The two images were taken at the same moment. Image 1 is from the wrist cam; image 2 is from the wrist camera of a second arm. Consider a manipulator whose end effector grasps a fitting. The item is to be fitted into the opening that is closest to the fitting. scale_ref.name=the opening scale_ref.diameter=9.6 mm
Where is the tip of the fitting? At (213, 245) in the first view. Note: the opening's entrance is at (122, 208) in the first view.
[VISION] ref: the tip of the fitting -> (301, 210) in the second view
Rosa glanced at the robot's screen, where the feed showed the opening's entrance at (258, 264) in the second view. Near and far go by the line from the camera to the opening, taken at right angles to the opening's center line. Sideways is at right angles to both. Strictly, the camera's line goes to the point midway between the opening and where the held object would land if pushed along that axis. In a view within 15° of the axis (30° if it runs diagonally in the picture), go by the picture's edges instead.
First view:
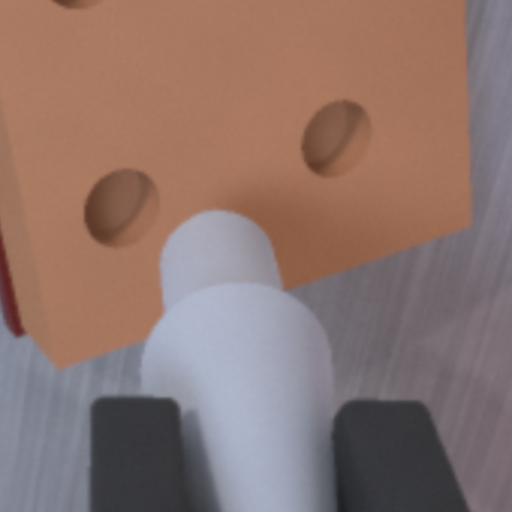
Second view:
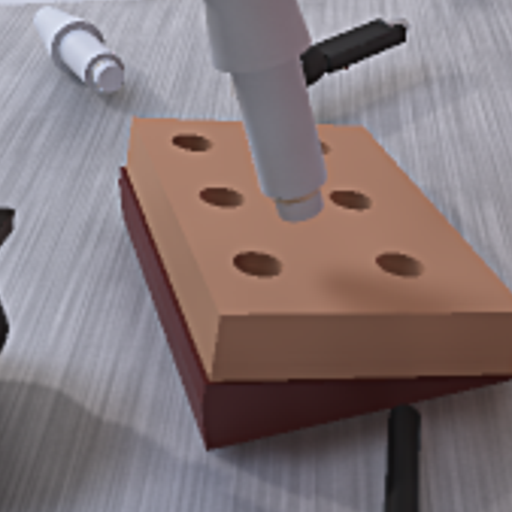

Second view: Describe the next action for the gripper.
Tilt the fitting's back end 21 degrees right and 4 degrees to the far side, pivoting on its tip. Shift the fitting 6.1 mm left. Then guide it straight in.
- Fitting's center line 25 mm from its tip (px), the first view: (230, 341)
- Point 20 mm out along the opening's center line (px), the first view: (194, 270)
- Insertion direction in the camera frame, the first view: [-0.37, -0.45, 0.81]
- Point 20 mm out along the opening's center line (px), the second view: (274, 165)
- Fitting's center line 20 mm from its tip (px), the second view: (276, 111)
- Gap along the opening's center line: 12.0 mm
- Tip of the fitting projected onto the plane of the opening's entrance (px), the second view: (291, 269)
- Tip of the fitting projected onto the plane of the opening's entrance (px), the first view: (169, 210)
